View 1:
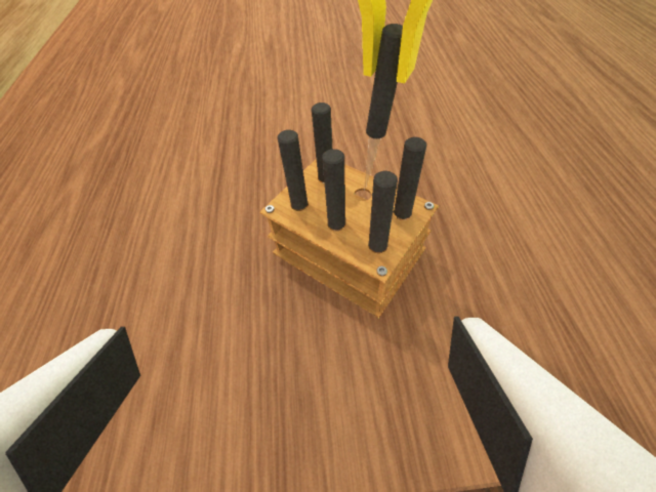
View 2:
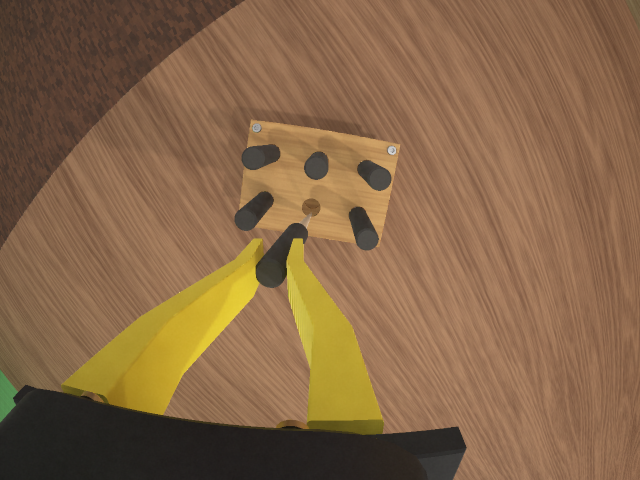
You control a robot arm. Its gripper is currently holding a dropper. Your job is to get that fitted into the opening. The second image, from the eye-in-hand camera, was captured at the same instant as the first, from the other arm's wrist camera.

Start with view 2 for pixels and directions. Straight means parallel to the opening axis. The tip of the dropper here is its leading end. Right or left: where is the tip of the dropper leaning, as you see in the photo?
right
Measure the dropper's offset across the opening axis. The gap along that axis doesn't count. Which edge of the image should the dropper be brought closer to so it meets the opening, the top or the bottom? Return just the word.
top
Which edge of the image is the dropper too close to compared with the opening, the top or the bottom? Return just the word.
bottom
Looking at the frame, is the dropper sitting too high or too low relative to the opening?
Too low
